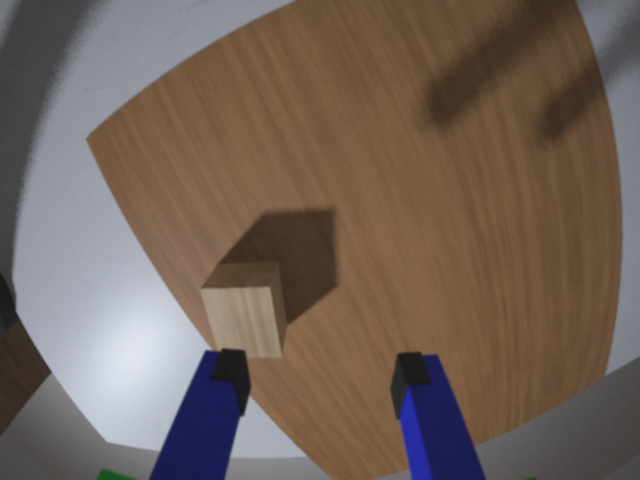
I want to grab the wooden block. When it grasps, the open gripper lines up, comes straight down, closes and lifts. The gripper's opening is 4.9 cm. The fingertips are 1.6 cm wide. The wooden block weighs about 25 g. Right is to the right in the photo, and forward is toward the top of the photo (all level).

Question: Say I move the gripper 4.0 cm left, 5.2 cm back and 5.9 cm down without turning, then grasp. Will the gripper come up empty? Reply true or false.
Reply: true

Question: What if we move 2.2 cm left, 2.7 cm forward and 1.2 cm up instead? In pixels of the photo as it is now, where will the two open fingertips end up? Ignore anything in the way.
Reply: (157, 320) and (331, 331)

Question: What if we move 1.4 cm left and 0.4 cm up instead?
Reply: (207, 373) and (352, 381)

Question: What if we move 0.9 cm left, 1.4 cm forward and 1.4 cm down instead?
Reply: (227, 313) and (365, 317)

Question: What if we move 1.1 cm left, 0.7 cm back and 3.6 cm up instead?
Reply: (192, 465) and (367, 478)
